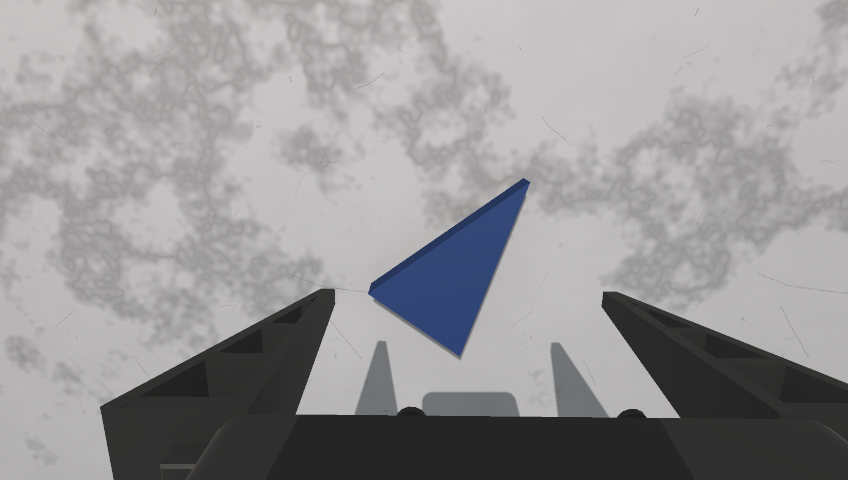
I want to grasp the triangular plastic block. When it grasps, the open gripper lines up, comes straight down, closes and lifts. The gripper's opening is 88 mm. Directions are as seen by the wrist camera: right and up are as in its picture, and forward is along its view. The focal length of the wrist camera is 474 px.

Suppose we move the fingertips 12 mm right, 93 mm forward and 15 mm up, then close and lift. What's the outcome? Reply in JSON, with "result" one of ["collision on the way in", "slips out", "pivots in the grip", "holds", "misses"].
{"result": "holds"}

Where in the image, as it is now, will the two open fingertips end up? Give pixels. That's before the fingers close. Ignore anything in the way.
(391, 247) and (558, 249)

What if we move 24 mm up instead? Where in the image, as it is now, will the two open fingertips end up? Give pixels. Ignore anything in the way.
(333, 223) and (601, 226)

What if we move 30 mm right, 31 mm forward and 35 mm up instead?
(425, 197) and (648, 200)

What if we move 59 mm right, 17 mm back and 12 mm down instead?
(526, 342) and (826, 346)

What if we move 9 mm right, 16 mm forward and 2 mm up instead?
(367, 286) and (610, 288)

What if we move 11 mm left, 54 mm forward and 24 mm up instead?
(332, 226) and (531, 229)

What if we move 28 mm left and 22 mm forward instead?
(272, 289) and (507, 291)

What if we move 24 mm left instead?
(263, 296) and (530, 299)

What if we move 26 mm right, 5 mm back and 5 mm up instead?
(413, 282) and (690, 285)
